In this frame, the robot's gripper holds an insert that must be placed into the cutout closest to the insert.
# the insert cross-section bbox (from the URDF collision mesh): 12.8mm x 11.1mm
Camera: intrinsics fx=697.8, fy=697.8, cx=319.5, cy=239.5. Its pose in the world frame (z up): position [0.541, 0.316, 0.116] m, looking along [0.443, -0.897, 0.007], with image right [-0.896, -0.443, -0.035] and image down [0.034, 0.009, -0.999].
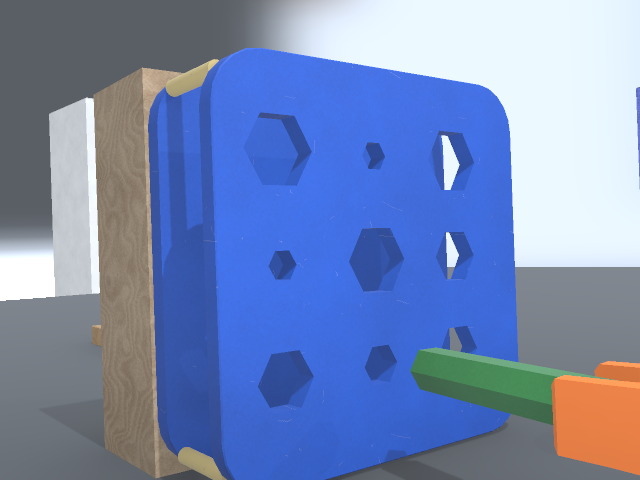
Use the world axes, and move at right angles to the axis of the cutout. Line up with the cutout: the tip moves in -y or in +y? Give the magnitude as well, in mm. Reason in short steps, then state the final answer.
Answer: Move down in the image ≈ 1.3 mm, along [0.11, 0.22, -0.97]
Move away from the camera ≈ -2.9 mm, along [-0.43, -0.87, -0.25]
y: 1.3 × 0.22 + -2.9 × -0.87 = 2.8 mm
So: +y, 2.8 mm

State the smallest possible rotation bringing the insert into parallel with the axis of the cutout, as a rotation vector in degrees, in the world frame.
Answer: [0, 0, 7]

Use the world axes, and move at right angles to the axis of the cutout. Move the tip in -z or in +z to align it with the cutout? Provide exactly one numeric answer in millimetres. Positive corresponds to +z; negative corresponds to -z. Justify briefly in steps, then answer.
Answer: Move down in the image ≈ 1.3 mm, along [0.11, 0.22, -0.97]
Move away from the camera ≈ -2.9 mm, along [-0.43, -0.87, -0.25]
z: 1.3 × -0.97 + -2.9 × -0.25 = -0.5 mm
So: -0.5

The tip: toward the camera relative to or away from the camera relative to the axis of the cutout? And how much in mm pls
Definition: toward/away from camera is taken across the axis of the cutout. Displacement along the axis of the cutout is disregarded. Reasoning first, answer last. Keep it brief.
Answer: Tip at [428, 368], cutout at [381, 364]
Gap along the axis ≈ 16.3 mm
Pushed straight in, it lands at [388, 361]
Its miss has a component of 7.1 px away from the camera
Scale that way ≈ 2.45 px/mm
Offset = 7.1 / 2.45 = 2.9 mm
So: away, 2.9 mm

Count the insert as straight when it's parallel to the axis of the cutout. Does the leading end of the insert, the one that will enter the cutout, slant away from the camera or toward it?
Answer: away

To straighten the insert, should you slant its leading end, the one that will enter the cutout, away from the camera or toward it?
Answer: toward

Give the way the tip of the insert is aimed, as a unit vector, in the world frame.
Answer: [0.83, -0.56, 0.01]

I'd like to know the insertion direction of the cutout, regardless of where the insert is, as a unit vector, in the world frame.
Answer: [0.89, -0.45, 0.00]

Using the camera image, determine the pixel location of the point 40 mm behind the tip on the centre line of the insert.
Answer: [536, 392]
